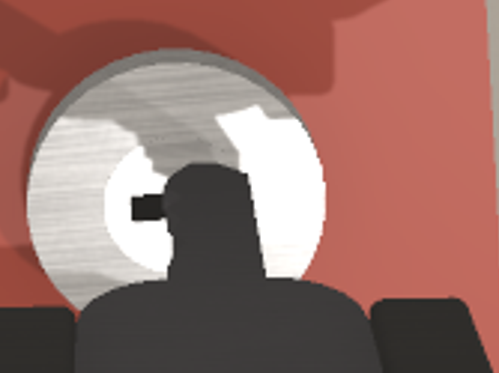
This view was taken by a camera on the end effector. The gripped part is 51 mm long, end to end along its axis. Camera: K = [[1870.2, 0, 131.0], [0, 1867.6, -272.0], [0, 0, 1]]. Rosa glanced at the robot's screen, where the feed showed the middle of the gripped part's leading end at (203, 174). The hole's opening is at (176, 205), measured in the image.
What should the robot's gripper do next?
Turn the gripped part 4° counterclockwise, as seen from its tail end. Move the gripped part 3 mm left and 3 mm away from the camera. Then slide it straight in.
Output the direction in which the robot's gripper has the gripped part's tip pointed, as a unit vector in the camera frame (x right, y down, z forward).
[-0.01, -0.18, 0.98]
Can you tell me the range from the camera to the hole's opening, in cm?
19.7 cm
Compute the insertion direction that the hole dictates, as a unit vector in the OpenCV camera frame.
[-0.02, -0.17, 0.98]
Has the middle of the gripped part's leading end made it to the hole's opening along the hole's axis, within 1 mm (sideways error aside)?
yes
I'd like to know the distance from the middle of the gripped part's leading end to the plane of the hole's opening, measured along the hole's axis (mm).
0 mm
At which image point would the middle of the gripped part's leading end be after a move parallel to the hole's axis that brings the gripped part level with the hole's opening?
(203, 173)
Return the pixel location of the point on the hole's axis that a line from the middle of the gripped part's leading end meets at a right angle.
(176, 205)
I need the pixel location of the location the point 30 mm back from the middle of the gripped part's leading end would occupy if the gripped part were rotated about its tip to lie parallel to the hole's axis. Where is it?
(222, 317)
